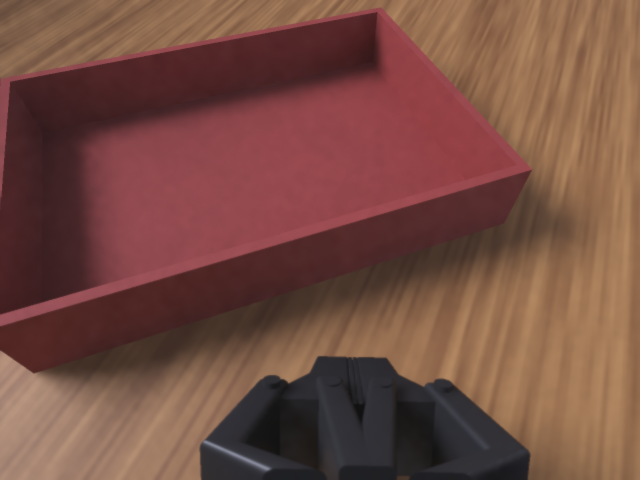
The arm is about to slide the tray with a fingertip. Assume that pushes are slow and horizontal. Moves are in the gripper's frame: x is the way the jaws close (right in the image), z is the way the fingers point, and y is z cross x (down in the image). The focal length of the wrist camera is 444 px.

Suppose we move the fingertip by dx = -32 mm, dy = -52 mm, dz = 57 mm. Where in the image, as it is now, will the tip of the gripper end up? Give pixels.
(268, 196)

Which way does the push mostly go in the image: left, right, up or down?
up

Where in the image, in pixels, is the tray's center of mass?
(248, 160)

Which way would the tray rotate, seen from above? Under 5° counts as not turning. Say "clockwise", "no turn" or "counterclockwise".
no turn

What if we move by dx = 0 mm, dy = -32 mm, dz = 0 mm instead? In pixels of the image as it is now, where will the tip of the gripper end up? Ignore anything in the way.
(356, 285)

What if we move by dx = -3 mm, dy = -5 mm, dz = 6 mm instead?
(340, 362)

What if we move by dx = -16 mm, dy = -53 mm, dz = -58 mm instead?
(274, 257)
